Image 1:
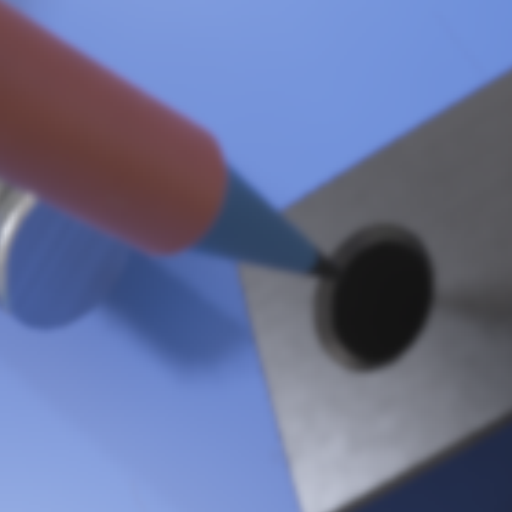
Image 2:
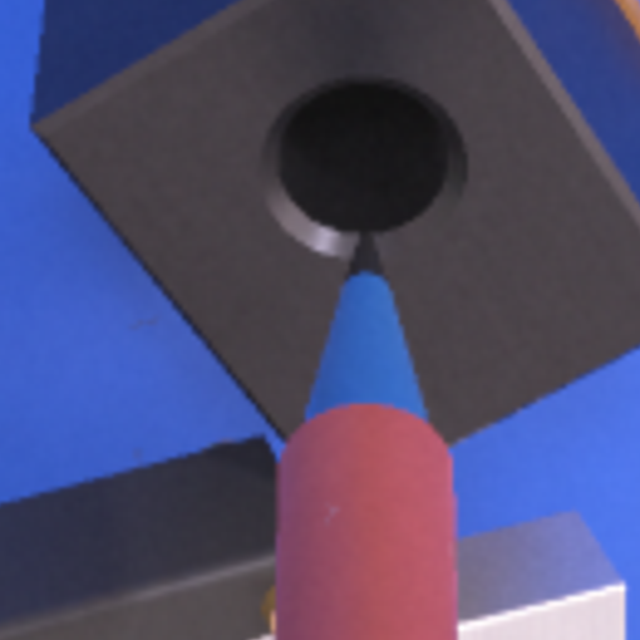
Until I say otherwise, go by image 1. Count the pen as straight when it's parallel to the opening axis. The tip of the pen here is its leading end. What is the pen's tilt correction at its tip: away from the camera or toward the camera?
The tip needs 3° toward the camera.

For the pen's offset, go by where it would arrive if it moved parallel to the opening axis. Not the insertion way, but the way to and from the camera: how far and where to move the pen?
1 mm farther from the camera

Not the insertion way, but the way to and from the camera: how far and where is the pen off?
1 mm too close to the camera

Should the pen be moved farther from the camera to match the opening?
Yes
